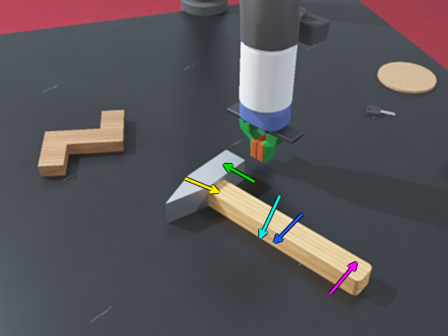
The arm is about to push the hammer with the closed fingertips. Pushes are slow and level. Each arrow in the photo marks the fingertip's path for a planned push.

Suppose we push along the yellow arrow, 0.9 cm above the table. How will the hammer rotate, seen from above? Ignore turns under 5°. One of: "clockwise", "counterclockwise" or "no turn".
no turn

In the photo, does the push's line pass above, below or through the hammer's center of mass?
Through it

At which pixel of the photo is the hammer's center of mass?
[216, 187]

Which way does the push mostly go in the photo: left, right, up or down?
right
